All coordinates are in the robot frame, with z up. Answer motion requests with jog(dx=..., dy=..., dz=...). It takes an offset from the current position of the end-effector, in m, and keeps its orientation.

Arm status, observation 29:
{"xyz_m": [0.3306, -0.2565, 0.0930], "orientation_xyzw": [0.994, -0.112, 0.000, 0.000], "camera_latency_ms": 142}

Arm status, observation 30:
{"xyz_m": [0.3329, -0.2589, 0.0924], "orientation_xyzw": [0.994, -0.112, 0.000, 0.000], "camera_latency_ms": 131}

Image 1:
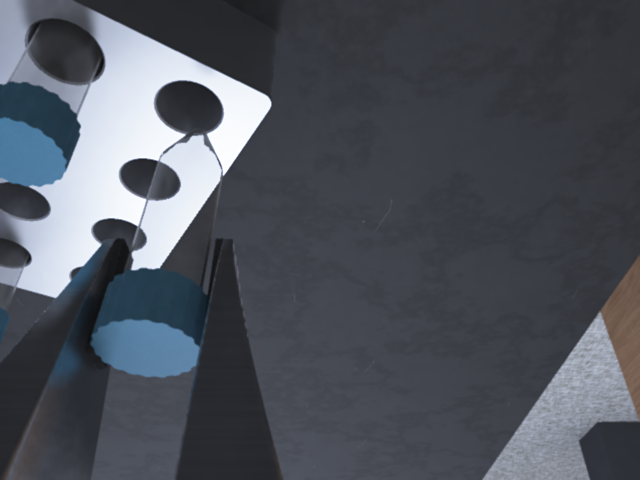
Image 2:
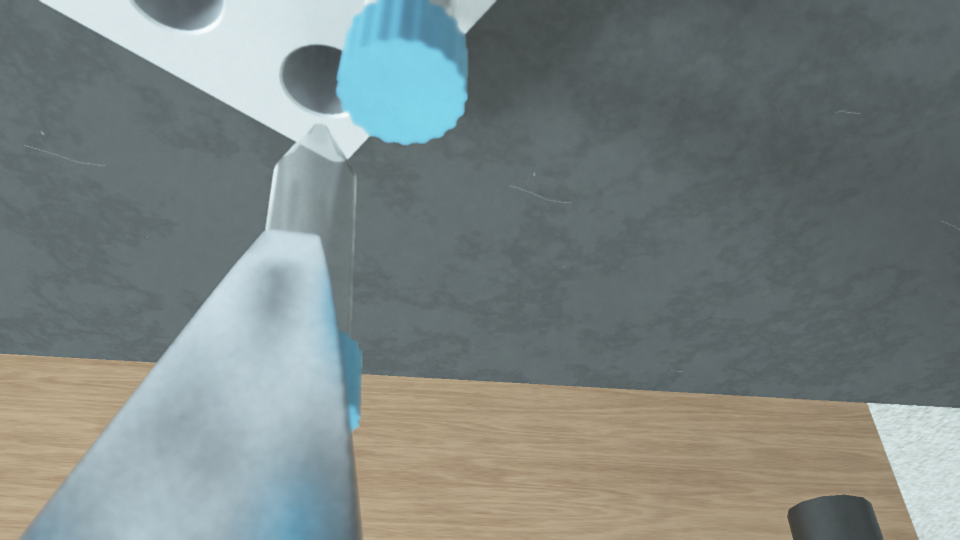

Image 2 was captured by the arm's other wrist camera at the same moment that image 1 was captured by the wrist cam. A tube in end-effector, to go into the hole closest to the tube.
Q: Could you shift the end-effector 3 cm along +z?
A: jog(dx=0.0000, dy=0.0000, dz=0.0300)
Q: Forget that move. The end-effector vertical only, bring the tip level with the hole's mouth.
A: jog(dx=0.0000, dy=0.0000, dz=-0.0117)
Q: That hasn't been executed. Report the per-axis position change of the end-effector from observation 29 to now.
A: [0.0023, -0.0024, -0.0006]
